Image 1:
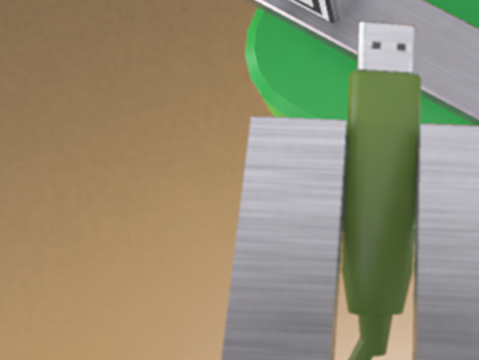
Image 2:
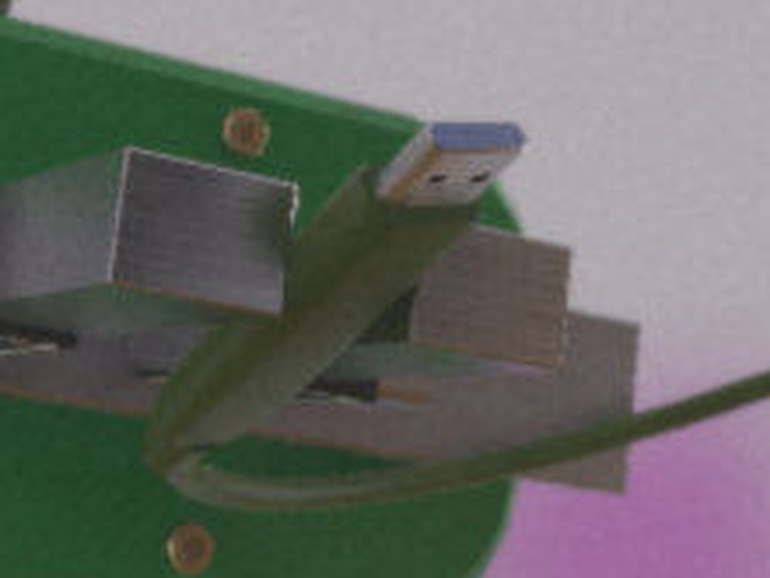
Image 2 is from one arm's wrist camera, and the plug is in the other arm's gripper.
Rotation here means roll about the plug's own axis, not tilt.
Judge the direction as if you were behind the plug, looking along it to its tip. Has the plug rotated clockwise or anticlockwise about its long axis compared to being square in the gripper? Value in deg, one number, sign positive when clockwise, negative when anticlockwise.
15
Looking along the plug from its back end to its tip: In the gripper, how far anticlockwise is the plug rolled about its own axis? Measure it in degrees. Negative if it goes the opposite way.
-15
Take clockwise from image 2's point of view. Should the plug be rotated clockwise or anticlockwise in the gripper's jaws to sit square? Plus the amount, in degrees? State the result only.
Clockwise, 15 degrees
